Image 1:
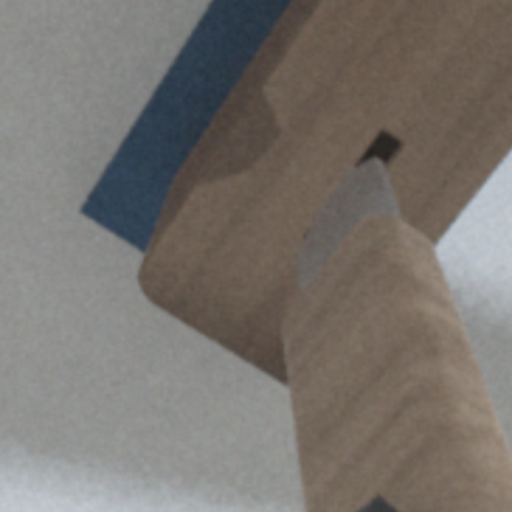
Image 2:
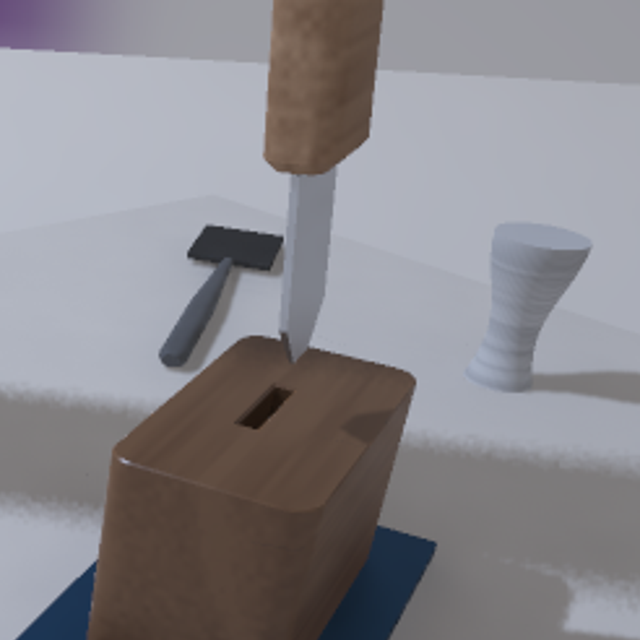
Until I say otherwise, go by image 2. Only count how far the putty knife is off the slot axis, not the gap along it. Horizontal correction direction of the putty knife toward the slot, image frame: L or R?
L
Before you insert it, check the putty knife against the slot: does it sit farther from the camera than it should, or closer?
Closer
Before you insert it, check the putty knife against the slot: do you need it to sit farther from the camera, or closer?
Farther
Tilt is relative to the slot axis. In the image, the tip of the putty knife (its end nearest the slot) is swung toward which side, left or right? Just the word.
right
